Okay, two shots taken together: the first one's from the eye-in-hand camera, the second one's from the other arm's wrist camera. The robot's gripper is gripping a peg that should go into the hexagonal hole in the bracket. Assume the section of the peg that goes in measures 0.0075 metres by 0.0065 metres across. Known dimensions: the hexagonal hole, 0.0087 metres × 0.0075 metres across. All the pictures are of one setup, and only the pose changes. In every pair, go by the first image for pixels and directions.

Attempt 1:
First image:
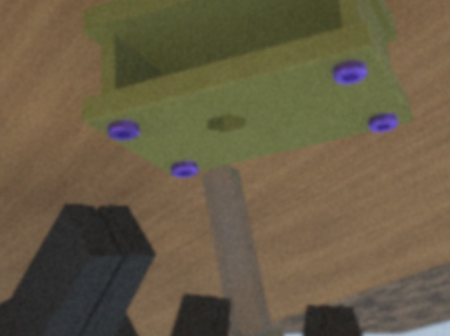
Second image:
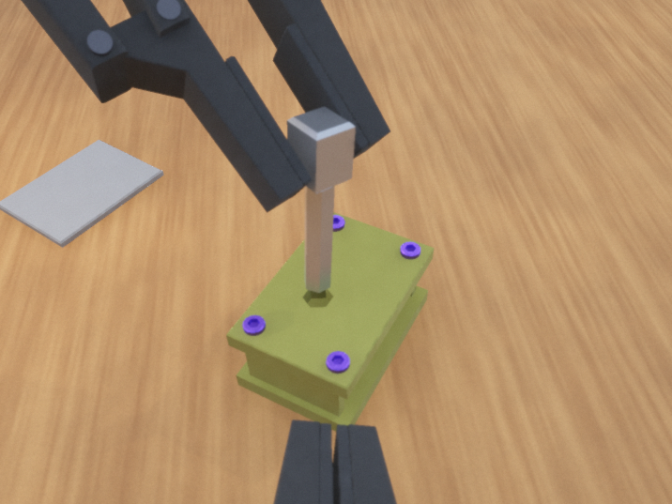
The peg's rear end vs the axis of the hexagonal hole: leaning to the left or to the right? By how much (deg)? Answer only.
right, 6°

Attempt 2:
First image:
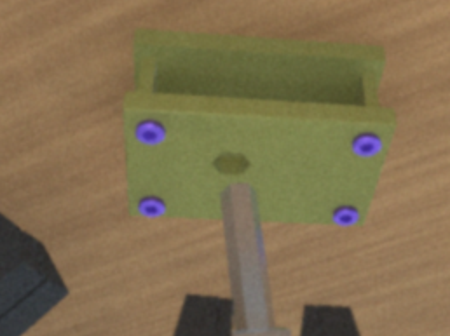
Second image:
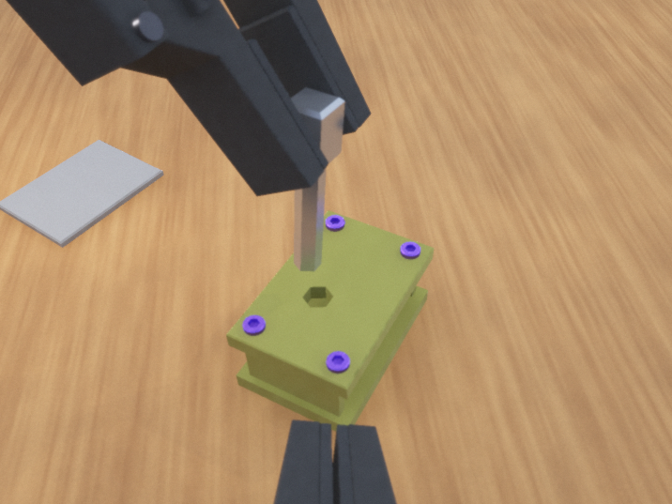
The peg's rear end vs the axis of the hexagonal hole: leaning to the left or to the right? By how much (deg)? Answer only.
right, 7°
